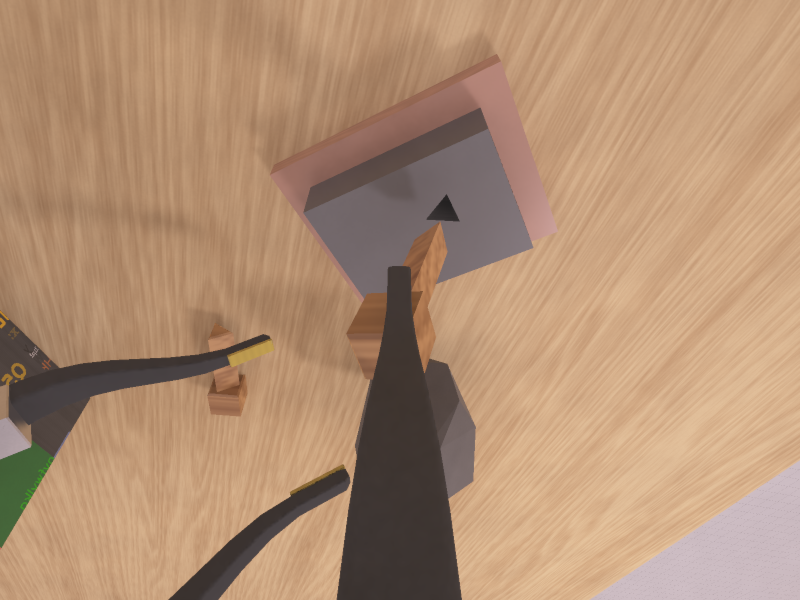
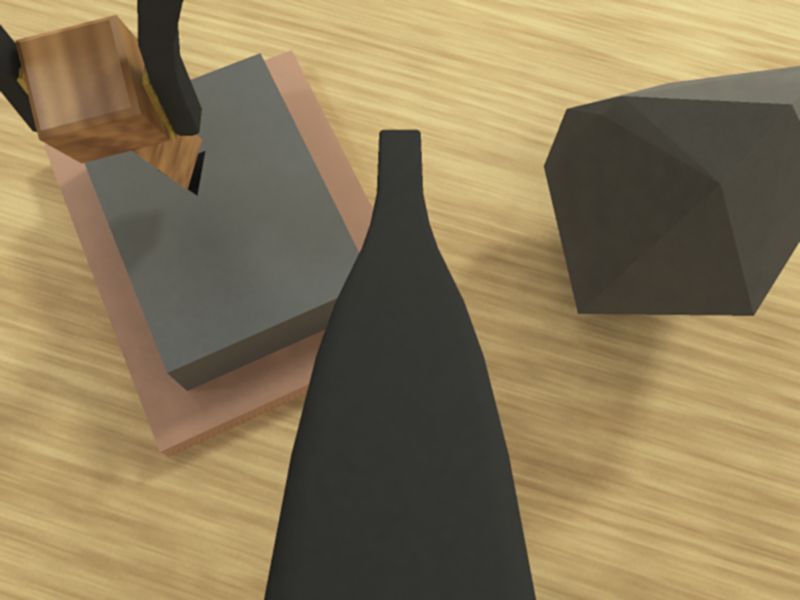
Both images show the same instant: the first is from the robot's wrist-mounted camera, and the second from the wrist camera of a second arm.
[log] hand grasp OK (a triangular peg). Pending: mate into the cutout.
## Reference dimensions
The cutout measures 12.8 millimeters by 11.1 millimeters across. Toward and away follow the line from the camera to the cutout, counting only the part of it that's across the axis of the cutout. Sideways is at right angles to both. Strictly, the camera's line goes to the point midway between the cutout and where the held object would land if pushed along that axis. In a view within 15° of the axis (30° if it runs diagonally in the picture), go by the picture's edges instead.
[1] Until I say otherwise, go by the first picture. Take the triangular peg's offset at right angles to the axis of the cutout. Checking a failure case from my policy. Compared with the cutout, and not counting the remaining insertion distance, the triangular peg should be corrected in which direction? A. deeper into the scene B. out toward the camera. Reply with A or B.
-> B
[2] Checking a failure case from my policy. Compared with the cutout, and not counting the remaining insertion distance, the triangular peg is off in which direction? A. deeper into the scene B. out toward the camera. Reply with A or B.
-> A
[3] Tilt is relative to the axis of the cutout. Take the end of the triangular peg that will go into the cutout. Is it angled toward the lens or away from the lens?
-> Away from the lens
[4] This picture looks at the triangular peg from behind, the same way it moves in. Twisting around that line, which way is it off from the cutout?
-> Clockwise.
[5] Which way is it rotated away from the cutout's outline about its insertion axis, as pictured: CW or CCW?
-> CW
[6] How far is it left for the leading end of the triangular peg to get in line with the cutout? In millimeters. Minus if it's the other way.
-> -4.4
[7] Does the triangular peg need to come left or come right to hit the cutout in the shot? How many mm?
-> Right, 4.4 mm
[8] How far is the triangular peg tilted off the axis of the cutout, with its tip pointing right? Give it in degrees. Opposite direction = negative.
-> +15
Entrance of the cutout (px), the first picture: (444, 211)
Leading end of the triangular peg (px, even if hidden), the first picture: (434, 236)
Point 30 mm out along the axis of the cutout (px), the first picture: (450, 260)
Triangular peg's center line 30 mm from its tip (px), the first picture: (413, 288)
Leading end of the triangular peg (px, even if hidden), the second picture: (180, 161)
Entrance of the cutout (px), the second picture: (186, 171)
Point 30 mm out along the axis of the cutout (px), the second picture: (153, 105)
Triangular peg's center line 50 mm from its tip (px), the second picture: (99, 95)
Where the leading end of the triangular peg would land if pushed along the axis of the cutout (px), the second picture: (193, 186)
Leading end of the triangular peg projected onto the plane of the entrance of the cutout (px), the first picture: (432, 216)
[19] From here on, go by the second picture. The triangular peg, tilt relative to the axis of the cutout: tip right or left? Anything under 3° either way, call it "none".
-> Right
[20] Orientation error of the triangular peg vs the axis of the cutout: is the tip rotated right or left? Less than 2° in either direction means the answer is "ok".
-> Right
